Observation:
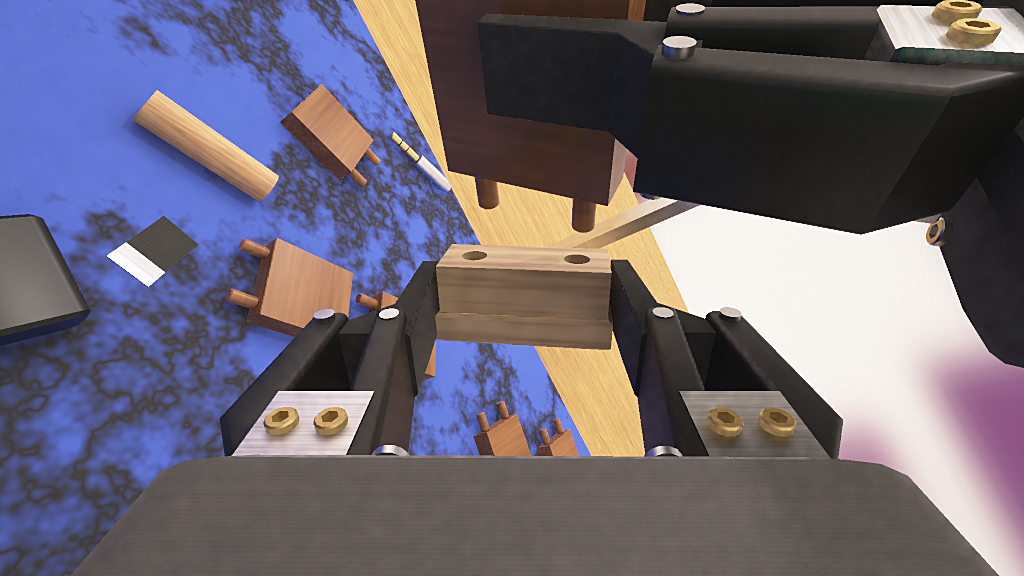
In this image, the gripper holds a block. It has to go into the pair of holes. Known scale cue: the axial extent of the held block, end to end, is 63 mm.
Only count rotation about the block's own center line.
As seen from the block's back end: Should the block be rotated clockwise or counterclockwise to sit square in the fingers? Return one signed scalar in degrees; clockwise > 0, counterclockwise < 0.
-5.6

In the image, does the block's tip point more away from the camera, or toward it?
away

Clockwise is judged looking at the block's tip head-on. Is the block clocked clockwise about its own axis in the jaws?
no
